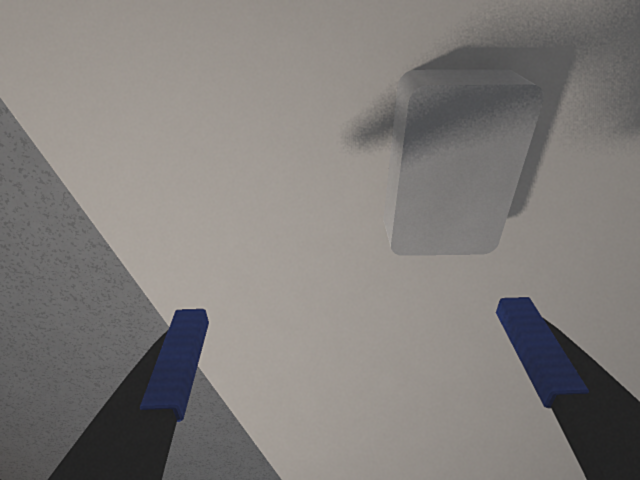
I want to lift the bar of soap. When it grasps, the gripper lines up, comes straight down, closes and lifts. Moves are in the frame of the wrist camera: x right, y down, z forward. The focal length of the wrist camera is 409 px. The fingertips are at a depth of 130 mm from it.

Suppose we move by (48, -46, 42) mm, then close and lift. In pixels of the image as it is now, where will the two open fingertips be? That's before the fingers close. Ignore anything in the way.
(350, 187) and (568, 179)

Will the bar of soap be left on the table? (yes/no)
no

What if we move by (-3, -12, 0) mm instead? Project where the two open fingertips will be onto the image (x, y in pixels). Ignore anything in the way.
(199, 277) and (488, 267)

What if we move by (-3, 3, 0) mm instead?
(198, 326) and (488, 315)

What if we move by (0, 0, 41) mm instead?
(234, 297) and (454, 289)

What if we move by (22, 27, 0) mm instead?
(277, 401) and (566, 390)

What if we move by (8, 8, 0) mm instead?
(232, 341) and (521, 330)

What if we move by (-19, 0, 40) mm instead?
(188, 297) and (410, 290)

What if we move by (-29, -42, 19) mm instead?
(143, 190) and (395, 181)
